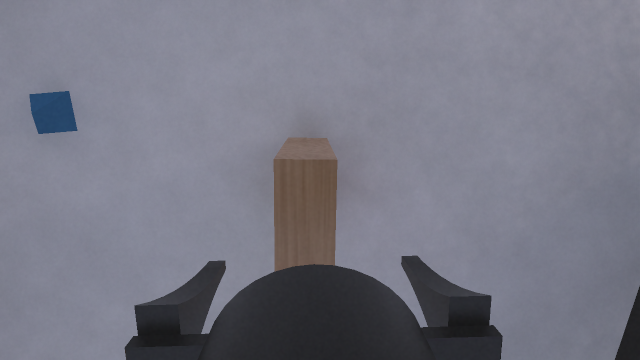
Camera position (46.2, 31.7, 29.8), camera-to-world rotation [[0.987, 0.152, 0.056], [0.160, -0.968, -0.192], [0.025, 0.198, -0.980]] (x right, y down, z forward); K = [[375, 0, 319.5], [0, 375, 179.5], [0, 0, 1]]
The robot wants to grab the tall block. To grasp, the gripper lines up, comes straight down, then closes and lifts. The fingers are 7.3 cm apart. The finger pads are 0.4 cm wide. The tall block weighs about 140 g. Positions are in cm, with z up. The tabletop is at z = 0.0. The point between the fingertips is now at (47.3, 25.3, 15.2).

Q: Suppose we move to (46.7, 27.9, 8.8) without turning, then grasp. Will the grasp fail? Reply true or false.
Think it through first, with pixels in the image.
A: Open fingertips: (245, 173) and (373, 170)
Their height above the table: 8.8 cm
Way in: clear.
The fingers overlap it by 3.0 cm from their tips.
Width at the pads: 3.0 cm
Once gripped, the pads press on it head-on.
Weight: about 140 g
Center of mass: (306, 193), 1.9 cm horizontally from the middle of where it's gripped
The pads can hold that.
Answer: false
